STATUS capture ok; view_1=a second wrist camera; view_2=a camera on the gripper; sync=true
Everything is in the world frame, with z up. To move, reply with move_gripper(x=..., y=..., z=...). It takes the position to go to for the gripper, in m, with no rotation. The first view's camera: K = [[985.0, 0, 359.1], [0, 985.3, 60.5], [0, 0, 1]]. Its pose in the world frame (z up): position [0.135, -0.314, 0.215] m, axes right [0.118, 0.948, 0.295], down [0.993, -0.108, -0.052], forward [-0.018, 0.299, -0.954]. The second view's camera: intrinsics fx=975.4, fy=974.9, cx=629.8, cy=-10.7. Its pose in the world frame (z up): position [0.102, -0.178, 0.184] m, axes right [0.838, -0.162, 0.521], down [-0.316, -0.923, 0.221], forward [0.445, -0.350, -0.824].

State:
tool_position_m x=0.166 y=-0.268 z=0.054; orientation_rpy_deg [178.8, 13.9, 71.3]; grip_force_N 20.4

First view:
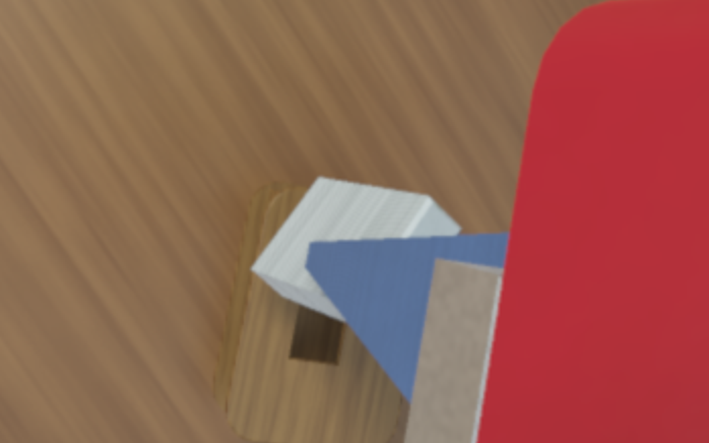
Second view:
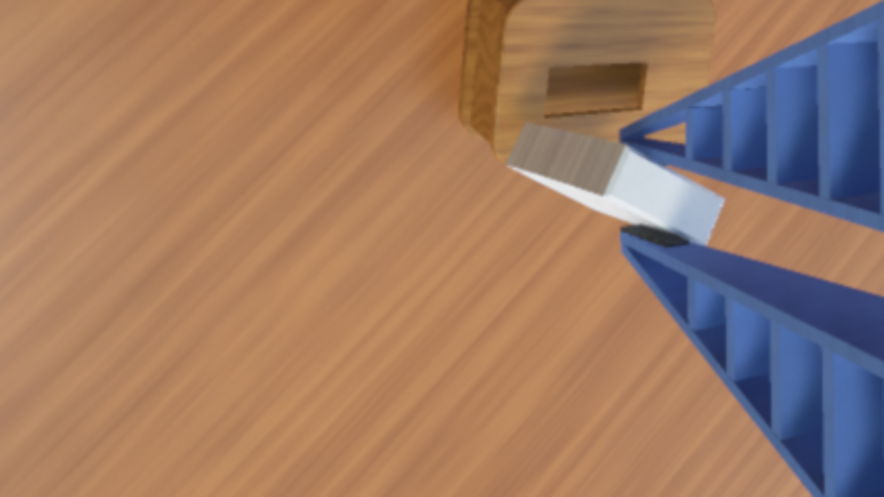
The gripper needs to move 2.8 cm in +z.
move_gripper(x=0.166, y=-0.268, z=0.082)
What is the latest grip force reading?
20.4 N
